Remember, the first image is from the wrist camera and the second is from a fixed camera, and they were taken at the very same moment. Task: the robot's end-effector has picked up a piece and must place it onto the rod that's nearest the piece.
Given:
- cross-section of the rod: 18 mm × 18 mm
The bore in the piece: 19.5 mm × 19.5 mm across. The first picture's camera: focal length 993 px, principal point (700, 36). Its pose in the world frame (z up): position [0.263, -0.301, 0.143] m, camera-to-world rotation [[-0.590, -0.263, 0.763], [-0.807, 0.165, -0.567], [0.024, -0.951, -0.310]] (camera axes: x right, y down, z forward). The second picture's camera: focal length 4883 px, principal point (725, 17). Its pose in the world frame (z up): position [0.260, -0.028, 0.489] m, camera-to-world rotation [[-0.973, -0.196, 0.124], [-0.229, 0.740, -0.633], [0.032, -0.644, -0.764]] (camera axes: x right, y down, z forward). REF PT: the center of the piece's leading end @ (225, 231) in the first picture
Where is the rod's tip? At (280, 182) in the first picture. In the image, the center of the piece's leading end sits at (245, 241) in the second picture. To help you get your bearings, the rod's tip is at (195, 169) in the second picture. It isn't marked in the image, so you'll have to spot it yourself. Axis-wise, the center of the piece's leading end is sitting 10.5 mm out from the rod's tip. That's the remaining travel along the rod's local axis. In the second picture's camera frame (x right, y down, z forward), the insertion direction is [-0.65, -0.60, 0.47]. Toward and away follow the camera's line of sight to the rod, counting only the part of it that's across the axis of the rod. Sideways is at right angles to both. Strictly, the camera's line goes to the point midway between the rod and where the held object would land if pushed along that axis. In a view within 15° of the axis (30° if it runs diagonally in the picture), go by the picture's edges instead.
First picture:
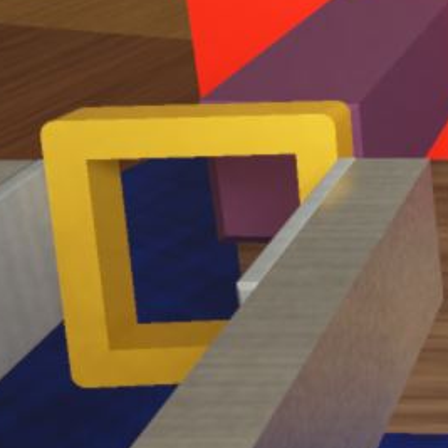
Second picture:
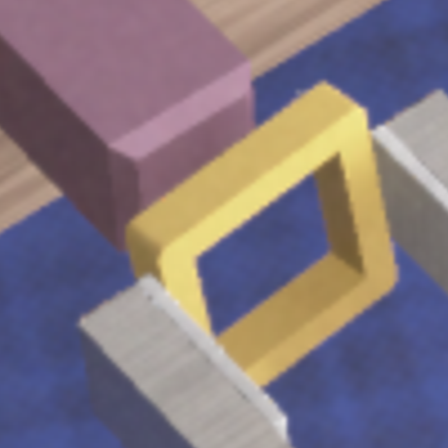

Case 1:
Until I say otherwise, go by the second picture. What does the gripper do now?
Swing the piece's tail end 7° left and 6° away from the camera, pivoting on its leading end. Shift the piece 1.5 mm right. Then slide it straight on.
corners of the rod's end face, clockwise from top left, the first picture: (210, 124), (336, 126), (347, 238), (225, 235)
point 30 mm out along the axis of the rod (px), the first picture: (136, 341)
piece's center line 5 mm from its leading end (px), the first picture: (204, 250)
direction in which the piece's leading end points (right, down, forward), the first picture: [-0.07, -0.17, 0.98]
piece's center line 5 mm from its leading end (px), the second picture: (277, 265)
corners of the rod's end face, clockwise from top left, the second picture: (136, 160), (247, 93), (252, 177), (144, 244)
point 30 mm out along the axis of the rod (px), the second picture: (374, 351)
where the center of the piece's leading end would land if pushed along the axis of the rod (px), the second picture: (184, 178)
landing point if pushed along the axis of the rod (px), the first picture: (267, 185)
